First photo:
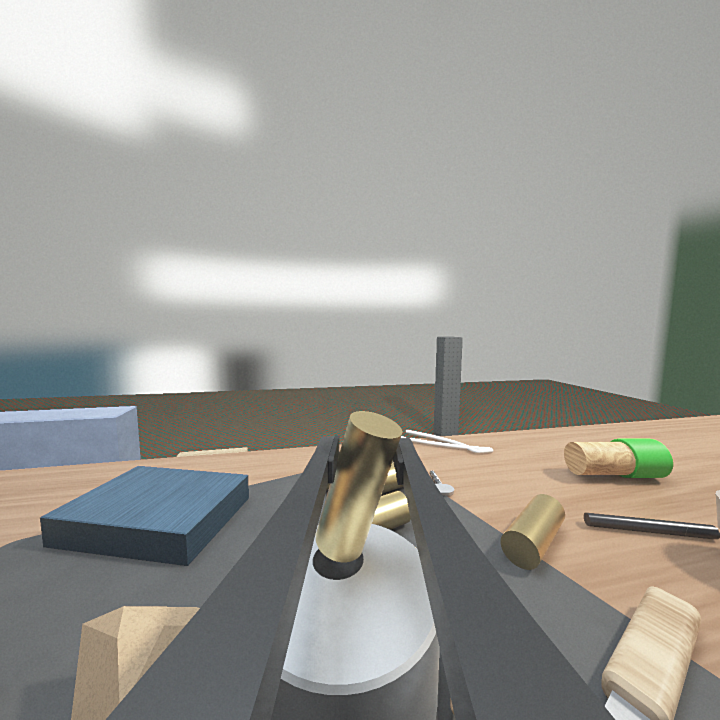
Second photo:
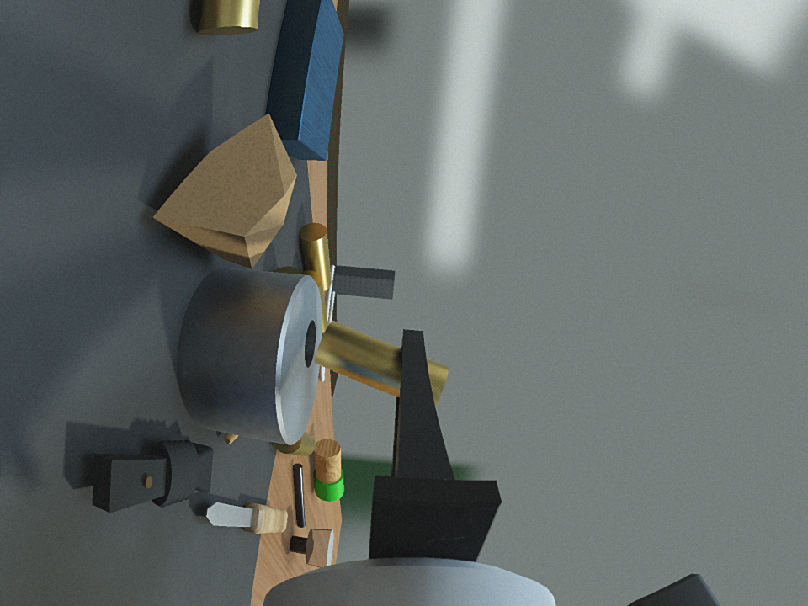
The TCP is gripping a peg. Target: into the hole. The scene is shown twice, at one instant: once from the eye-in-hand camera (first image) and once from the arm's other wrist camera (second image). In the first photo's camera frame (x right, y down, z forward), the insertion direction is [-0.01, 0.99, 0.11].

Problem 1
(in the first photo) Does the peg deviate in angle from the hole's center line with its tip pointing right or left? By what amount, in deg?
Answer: Left, 15°
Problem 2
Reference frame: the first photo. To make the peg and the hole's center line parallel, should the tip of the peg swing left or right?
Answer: Right
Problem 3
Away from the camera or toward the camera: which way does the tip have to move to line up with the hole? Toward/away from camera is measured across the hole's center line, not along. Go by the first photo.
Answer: Toward
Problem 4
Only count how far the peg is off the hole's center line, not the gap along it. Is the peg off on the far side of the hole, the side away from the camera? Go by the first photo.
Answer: Yes
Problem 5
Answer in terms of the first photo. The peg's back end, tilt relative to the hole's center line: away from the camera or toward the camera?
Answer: Toward
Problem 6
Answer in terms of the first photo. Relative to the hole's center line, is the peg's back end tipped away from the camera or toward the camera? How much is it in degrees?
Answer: Toward, 8°
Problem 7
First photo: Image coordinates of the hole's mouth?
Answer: (338, 558)
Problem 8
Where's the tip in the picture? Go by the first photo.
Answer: (339, 540)
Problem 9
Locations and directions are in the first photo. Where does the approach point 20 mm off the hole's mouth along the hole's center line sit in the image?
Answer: (338, 515)
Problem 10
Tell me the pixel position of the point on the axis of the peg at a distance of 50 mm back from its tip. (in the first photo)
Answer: (370, 440)
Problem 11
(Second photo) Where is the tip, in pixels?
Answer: (324, 342)
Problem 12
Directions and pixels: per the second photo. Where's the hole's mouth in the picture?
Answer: (310, 343)
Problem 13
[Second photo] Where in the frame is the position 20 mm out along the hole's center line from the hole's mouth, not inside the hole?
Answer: (353, 348)
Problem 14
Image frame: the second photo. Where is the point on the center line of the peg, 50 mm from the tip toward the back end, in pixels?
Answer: (424, 382)
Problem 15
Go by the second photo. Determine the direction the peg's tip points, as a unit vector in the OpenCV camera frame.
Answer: [-0.93, -0.37, -0.01]
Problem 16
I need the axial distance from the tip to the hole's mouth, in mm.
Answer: 6 mm
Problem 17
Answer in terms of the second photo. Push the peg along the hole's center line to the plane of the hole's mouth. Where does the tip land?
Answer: (312, 340)
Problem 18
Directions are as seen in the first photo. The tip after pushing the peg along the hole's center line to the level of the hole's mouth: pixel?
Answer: (339, 552)
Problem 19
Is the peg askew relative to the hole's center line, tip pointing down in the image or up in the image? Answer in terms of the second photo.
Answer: Up
